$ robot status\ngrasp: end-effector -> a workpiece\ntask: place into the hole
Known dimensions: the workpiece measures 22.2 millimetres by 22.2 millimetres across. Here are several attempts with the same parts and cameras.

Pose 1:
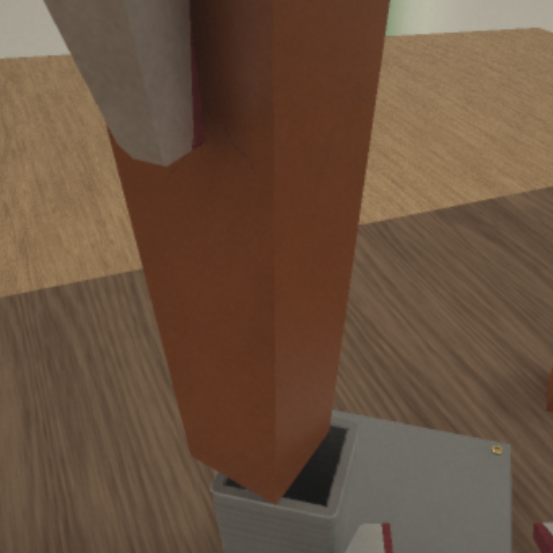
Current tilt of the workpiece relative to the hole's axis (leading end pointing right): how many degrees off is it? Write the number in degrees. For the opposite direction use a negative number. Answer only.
-1

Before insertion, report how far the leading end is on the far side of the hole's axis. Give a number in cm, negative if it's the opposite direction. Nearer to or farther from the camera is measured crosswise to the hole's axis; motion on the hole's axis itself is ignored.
0.19

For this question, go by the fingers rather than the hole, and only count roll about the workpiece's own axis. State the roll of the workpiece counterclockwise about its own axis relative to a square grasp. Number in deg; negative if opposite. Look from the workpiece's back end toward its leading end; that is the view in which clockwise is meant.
-8

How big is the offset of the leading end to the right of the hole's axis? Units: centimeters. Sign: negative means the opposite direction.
-0.60

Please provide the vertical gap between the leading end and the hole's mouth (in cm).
0.23 cm

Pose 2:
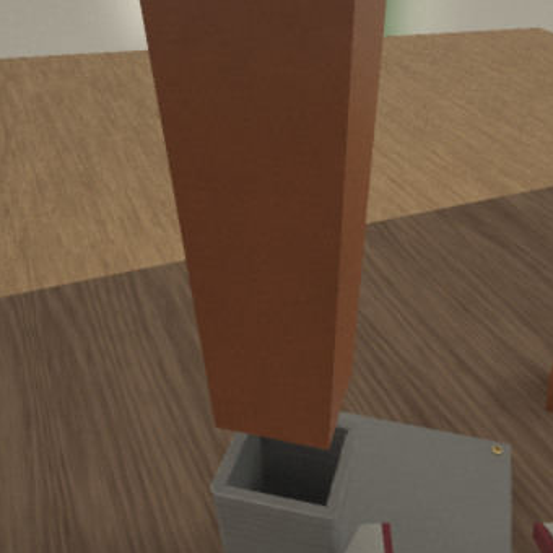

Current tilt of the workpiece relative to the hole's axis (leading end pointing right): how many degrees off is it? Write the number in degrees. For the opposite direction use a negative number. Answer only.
0

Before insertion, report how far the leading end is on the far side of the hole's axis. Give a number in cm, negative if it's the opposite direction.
0.00

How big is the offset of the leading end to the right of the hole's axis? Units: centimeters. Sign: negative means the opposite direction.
0.00

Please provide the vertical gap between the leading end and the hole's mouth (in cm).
1.85 cm

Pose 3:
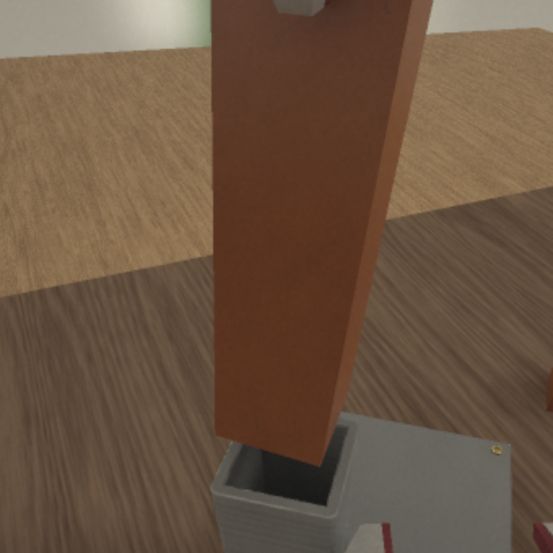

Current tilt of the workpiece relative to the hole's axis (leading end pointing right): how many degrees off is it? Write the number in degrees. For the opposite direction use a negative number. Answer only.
-6

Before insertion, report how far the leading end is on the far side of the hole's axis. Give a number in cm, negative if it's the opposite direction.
0.20

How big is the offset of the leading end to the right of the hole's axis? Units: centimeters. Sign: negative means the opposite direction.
-0.07

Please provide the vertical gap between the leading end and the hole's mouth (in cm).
1.13 cm

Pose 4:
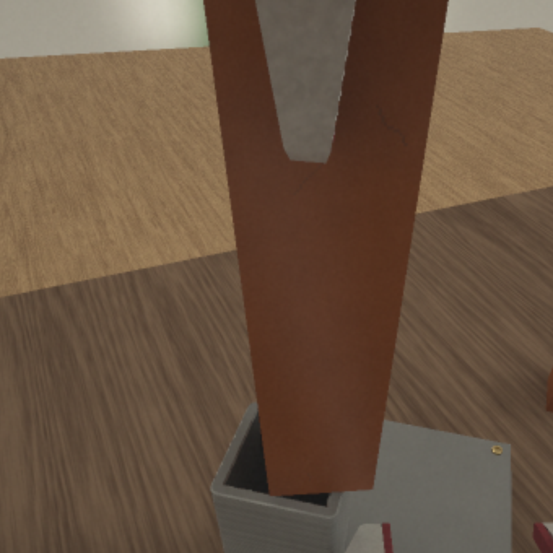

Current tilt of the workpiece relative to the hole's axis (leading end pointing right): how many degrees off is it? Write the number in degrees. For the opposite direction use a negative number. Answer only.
1

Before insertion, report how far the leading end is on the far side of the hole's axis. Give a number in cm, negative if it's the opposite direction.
0.02

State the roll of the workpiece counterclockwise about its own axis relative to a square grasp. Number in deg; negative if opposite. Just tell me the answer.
9

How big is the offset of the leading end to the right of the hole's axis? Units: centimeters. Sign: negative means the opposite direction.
0.66

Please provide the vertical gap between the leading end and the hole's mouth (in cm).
0.11 cm
